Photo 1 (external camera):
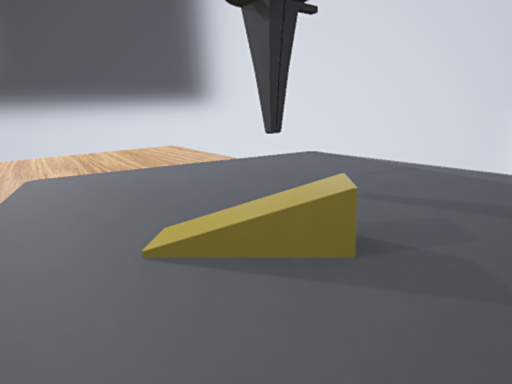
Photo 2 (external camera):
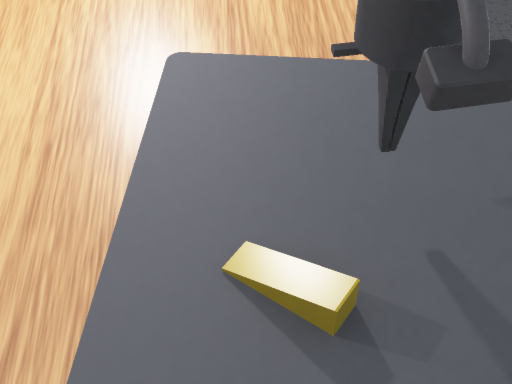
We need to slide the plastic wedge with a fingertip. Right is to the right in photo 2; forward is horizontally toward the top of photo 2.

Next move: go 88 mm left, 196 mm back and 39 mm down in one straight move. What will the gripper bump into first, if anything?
The plastic wedge
